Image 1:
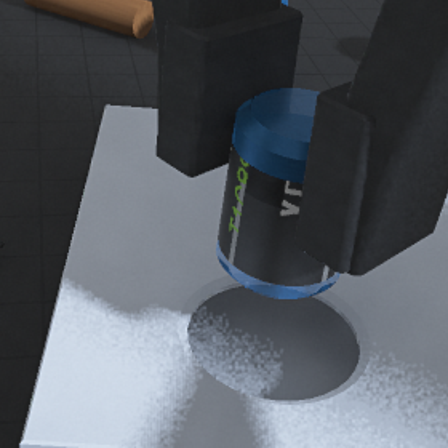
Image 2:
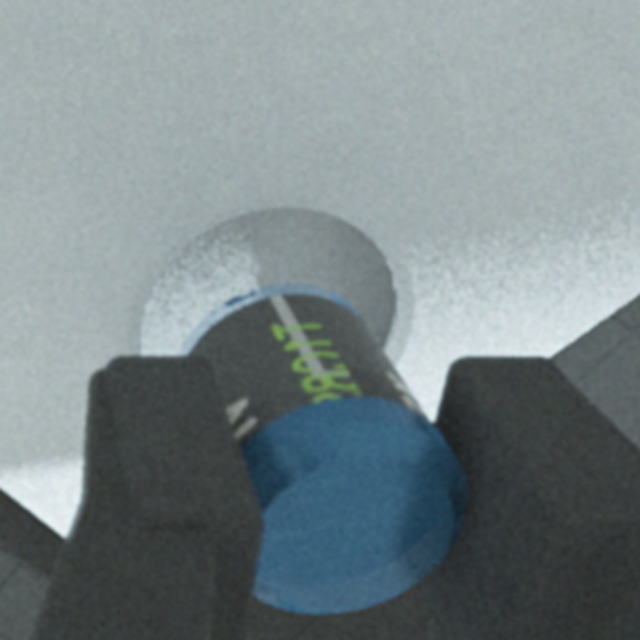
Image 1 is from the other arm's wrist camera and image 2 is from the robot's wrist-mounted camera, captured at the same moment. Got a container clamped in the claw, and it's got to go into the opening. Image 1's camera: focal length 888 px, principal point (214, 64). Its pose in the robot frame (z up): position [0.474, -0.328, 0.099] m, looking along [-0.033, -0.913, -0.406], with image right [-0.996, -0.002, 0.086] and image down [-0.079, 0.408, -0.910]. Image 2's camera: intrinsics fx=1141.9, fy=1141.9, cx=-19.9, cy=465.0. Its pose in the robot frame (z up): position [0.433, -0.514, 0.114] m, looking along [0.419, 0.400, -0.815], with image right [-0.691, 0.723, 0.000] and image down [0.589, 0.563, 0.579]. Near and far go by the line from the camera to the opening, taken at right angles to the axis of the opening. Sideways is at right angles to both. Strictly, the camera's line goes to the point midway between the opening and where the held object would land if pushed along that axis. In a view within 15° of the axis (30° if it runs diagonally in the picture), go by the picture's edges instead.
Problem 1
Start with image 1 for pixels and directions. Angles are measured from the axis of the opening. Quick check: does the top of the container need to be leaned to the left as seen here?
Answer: Yes.

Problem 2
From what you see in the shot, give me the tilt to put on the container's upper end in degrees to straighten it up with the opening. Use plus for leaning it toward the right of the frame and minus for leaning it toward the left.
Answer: -2°

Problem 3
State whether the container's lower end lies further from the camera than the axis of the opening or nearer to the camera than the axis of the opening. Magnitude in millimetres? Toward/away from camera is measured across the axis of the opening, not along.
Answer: Further, 3.4 mm

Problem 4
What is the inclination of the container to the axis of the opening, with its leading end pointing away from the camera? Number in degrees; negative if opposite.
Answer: 1

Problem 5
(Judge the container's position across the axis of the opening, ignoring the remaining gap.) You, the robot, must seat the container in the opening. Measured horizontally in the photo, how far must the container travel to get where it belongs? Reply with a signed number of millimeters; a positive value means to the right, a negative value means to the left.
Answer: +1.1 mm

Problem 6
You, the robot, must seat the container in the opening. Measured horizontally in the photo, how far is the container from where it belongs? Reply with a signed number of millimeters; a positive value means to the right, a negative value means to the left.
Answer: -1.1 mm

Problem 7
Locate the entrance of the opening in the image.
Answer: (274, 331)

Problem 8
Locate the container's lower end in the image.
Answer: (277, 264)

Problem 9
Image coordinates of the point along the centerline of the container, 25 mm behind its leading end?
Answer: (301, 136)

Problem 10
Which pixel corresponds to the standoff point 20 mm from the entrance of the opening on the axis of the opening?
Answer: (288, 232)

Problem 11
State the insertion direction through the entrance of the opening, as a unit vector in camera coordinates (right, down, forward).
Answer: [-0.09, 0.91, 0.41]

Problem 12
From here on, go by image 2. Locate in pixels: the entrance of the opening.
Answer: (269, 331)

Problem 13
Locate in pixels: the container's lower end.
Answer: (266, 365)

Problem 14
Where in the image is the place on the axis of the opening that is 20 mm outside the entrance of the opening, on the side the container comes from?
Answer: (311, 427)

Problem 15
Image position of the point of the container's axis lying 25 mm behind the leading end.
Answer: (337, 509)

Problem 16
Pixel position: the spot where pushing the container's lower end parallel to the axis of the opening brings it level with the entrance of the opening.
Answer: (246, 315)

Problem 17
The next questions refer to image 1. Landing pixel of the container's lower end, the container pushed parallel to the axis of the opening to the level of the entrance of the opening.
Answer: (269, 317)
